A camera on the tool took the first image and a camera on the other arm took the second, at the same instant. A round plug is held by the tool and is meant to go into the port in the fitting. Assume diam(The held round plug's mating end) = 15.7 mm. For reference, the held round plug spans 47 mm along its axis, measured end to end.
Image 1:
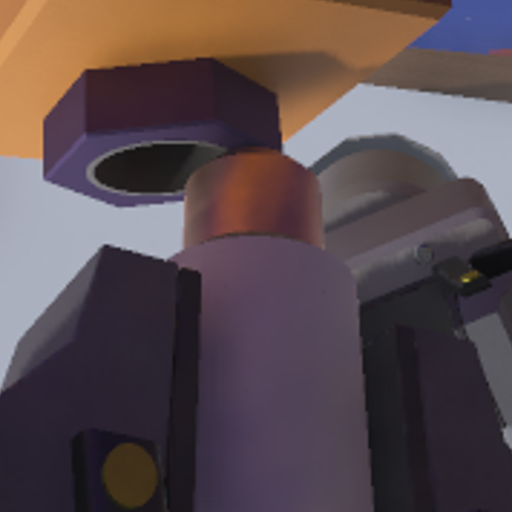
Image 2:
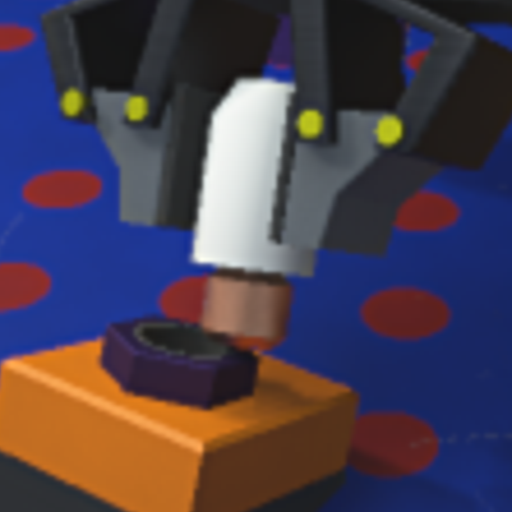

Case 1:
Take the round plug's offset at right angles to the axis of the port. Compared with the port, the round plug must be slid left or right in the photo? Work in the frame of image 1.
Left

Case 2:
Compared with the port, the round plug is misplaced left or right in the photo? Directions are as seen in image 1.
Right

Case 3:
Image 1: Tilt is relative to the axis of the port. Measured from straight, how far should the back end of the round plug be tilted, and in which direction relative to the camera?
13°, away from the camera

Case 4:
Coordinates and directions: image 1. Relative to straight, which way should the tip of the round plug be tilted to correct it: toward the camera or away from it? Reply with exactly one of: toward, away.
toward

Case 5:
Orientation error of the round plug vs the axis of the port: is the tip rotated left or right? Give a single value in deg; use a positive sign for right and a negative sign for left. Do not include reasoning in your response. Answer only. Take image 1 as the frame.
5

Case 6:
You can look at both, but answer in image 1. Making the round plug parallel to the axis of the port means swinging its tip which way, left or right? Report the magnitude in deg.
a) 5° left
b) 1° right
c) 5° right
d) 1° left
a
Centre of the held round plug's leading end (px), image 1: (253, 173)
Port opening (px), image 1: (163, 169)
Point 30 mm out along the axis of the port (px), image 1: (175, 459)
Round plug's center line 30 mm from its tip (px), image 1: (254, 448)
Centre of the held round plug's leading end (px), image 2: (241, 345)
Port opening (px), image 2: (184, 339)
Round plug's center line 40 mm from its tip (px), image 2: (272, 126)
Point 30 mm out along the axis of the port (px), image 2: (216, 180)
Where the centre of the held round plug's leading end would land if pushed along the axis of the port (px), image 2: (240, 352)
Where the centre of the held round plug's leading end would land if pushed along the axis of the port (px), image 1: (251, 161)

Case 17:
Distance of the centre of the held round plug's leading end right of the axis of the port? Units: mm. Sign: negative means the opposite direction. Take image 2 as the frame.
10.4
